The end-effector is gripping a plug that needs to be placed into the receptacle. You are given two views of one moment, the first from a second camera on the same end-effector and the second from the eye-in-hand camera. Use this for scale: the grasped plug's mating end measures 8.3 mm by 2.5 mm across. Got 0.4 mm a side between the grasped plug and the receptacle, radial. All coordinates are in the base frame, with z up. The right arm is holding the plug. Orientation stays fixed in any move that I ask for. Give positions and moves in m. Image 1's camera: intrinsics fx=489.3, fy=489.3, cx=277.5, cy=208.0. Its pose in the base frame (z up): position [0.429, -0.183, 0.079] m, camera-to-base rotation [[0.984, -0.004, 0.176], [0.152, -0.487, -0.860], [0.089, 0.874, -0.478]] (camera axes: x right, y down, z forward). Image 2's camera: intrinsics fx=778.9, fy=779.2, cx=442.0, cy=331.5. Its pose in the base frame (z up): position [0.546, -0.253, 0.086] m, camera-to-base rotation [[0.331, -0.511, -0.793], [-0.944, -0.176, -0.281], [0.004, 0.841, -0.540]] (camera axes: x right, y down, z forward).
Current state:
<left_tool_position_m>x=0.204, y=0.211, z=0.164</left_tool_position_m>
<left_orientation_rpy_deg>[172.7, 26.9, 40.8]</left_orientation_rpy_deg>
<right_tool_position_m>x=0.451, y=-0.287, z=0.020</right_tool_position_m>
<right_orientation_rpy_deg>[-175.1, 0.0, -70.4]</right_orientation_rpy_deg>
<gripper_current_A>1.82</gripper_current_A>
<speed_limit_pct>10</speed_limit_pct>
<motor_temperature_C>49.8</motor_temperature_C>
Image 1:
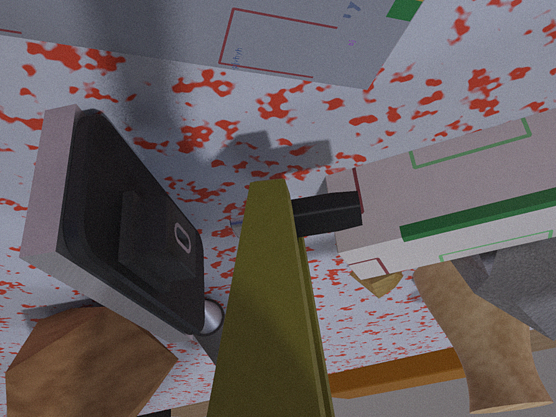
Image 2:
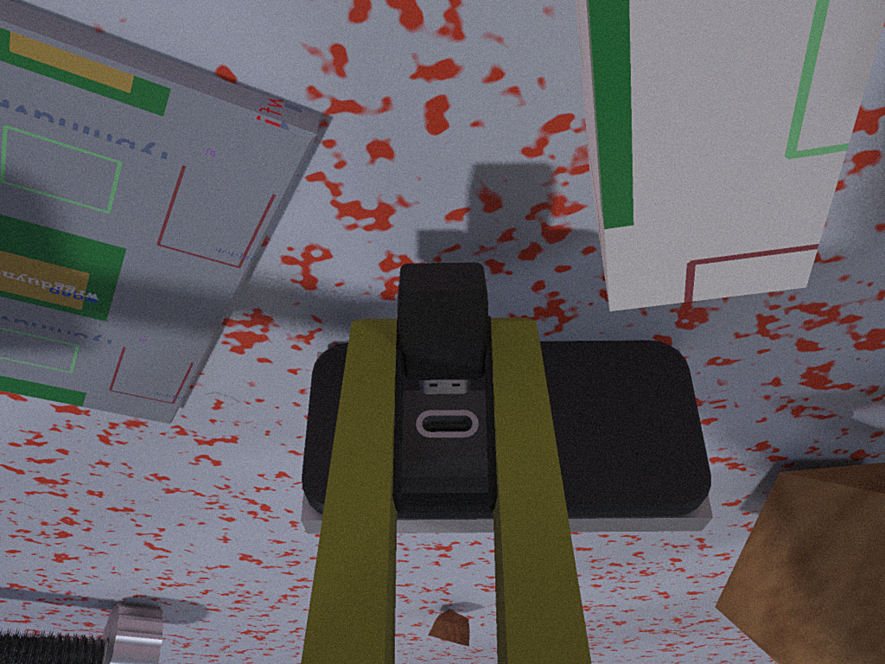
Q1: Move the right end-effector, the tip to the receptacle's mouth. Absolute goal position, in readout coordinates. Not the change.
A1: x=0.438, y=-0.292, z=0.020

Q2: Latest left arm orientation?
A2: [172.7, 26.9, 40.8]
